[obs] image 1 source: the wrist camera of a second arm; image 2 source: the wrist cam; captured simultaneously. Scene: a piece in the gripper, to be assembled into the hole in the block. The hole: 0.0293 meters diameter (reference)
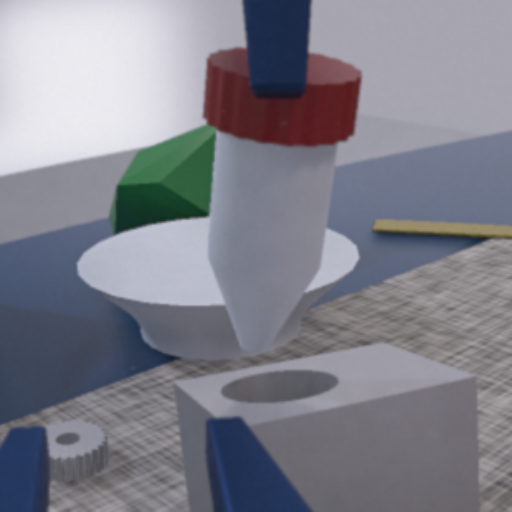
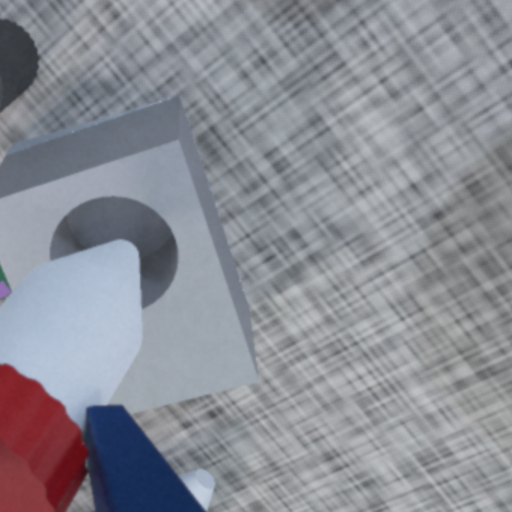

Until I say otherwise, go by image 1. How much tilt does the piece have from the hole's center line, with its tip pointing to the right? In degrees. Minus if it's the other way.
-11
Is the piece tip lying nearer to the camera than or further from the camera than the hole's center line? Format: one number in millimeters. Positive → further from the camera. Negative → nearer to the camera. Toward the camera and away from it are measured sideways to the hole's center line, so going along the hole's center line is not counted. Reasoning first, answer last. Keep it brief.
Image 1: tip at (253, 345), hole at (279, 385)
Image 2: tip at (124, 252), hole at (113, 257)
Let g be the gap along the axis, d the offset away from image 1's camera, and s the offset to the right in image 1
s ≈ -5.3 mm
In image 1 it looks 10.4 mm out along the axis: 0.96 g + 0.26 d = 10.4
In image 2 it looks 2.1 mm across the axis (right is positive): 0.99 d + 0.16 s = 2.1
Solving: g = 10.0 mm, d = 3.0 mm
Answer: 3.0
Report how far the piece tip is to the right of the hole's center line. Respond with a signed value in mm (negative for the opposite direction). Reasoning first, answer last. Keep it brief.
Tip at (253, 345), hole at (279, 385)
Gap along the axis ≈ 10.0 mm
Pushed straight in, it lands at (257, 384)
Its miss has a component of 21.6 px to the left
Scale that way ≈ 4.04 px/mm
Offset = 21.6 / 4.04 = 5.3 mm
Answer: -5.3
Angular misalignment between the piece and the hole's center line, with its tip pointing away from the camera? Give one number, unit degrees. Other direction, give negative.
19
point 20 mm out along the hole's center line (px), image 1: (271, 305)
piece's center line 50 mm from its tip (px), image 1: (275, 152)
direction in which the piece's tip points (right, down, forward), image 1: [-0.06, 0.87, 0.49]
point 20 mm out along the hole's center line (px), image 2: (106, 295)
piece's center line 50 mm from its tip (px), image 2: (18, 404)
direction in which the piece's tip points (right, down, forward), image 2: [0.43, -0.57, 0.70]
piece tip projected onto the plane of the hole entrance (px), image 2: (126, 235)
